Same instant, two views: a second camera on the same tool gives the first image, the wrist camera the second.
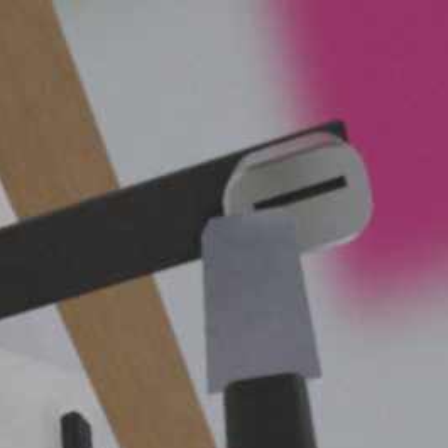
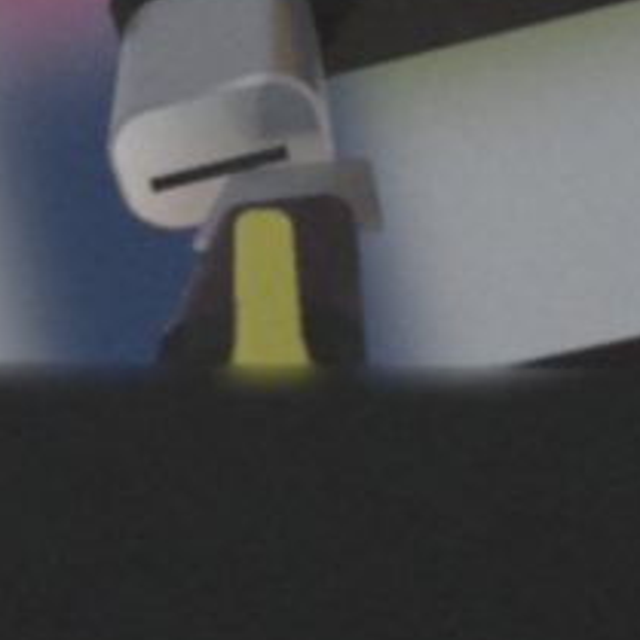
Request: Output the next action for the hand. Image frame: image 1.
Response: Tilt the gripped knife's tail end 5° left and 21° up in the image, pivoting on its leading end. Roll it 8° counterclockwise, as seen from its tail end. Shift the gripped knife 13.5 mm right and 3.8 mm up in the image. Then slide it straight in.
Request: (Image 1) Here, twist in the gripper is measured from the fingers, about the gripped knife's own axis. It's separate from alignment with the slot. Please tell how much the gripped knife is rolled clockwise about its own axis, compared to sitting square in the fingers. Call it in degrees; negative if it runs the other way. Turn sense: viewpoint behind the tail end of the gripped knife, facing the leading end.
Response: -9
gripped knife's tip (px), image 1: (245, 213)
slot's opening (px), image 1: (299, 195)
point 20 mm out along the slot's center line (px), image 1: (302, 205)
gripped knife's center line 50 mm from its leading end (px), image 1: (258, 333)
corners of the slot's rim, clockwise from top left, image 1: (252, 203), (344, 174), (347, 186), (255, 215)
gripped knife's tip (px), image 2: (301, 165)
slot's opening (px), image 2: (218, 169)
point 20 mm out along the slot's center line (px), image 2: (218, 229)
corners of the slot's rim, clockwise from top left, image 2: (147, 178), (285, 144), (290, 159), (152, 193)
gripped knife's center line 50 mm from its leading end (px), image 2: (292, 212)
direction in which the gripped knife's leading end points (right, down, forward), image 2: [0.11, -0.10, 0.99]
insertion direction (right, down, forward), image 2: [0.03, -0.45, 0.89]
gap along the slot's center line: 5.5 mm
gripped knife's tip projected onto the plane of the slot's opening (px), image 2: (299, 150)
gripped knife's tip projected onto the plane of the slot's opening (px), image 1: (246, 210)
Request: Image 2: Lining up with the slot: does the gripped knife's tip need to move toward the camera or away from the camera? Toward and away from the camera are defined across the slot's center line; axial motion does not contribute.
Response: away
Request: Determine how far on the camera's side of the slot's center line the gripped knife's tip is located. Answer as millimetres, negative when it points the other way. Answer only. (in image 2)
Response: +2.9
